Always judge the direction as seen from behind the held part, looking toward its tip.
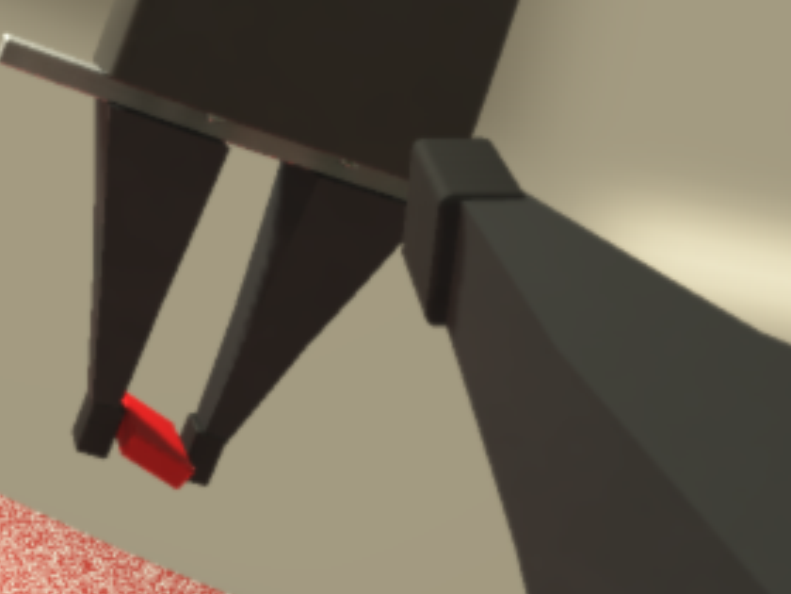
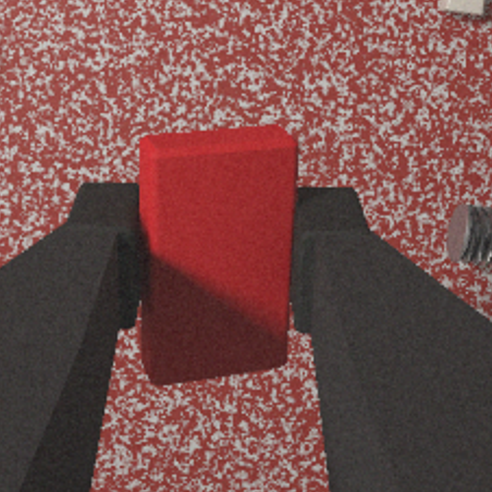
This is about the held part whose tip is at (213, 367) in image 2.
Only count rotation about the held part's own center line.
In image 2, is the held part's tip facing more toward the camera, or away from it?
Away
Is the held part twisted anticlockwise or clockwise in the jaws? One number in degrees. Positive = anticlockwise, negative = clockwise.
18
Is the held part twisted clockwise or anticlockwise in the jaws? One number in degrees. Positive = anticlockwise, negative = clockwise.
18
